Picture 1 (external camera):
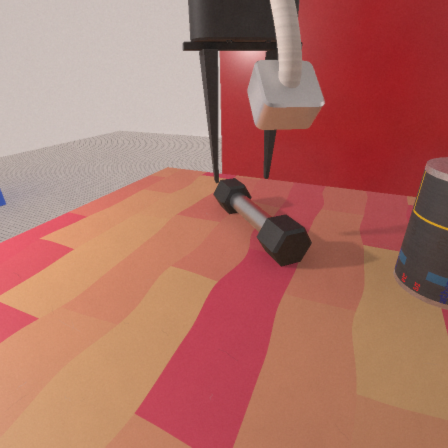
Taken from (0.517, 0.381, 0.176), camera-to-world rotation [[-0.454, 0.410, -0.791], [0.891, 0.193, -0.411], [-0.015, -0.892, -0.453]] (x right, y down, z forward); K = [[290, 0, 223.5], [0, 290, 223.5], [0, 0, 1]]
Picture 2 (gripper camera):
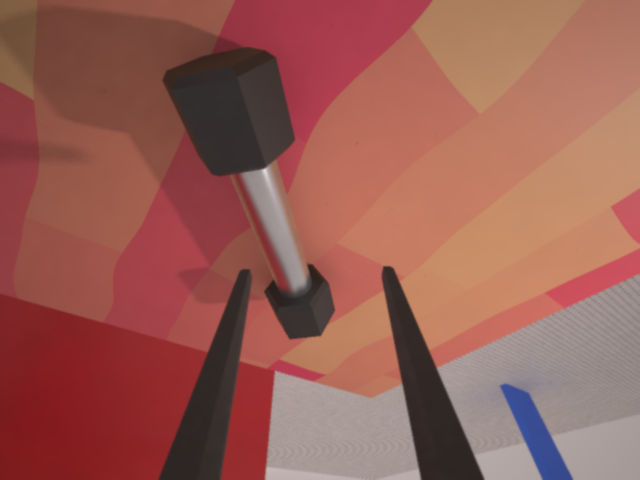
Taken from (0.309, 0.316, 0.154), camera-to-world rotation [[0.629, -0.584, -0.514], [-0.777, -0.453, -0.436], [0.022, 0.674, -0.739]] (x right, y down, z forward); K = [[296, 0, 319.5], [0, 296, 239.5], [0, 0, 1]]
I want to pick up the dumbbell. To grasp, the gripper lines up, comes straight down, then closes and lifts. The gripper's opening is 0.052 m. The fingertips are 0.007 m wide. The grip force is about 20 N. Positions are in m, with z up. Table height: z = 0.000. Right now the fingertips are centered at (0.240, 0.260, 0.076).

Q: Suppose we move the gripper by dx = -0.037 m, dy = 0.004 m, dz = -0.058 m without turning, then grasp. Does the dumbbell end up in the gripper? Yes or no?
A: Yes

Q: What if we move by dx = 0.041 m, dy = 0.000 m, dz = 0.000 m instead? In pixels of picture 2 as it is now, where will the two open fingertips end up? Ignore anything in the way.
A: (315, 208) and (473, 205)

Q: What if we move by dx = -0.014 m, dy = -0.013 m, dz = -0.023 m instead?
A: (267, 264) and (371, 262)
